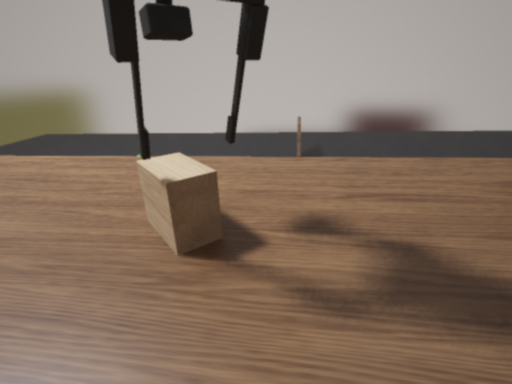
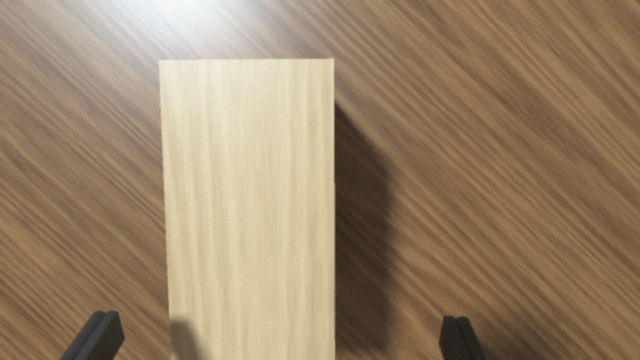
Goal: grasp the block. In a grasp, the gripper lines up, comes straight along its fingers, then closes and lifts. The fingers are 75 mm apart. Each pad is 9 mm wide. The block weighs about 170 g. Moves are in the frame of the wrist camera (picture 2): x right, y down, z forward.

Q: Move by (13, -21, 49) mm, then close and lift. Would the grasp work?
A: No
